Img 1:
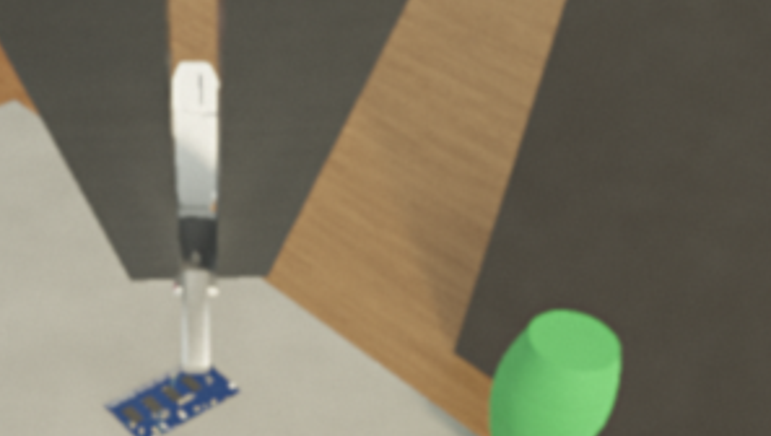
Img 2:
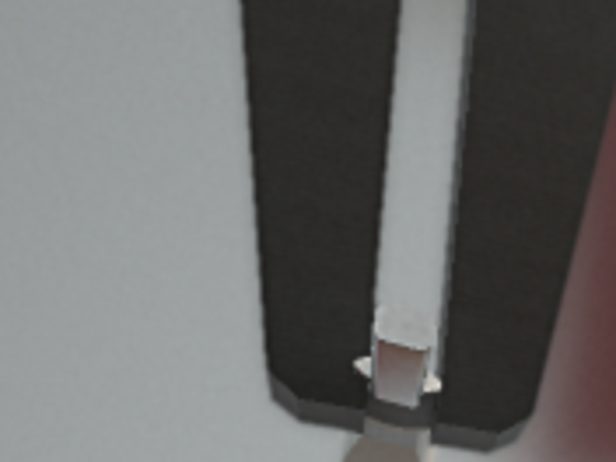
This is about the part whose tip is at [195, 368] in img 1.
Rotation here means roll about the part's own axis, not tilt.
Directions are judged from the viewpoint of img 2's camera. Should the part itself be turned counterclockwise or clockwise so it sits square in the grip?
counterclockwise
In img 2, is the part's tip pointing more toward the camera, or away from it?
toward
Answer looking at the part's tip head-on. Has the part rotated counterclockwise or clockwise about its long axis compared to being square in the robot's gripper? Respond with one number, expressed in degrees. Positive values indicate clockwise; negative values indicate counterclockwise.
5
